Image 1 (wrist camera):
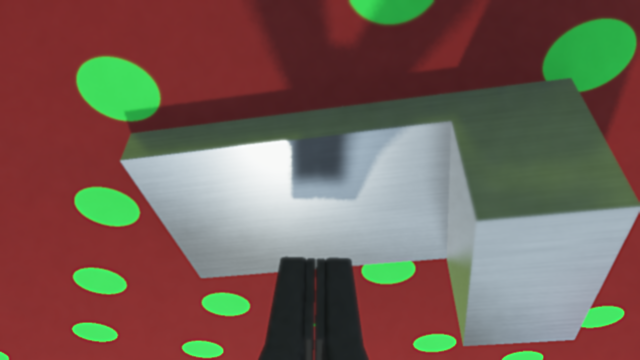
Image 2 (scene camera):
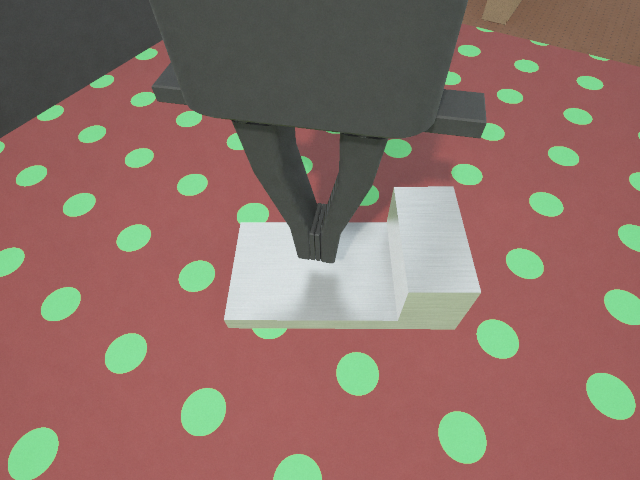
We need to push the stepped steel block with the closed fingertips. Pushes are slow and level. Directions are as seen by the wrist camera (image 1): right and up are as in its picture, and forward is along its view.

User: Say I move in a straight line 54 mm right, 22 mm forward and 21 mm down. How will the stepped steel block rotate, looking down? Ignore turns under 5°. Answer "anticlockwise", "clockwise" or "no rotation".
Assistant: anticlockwise
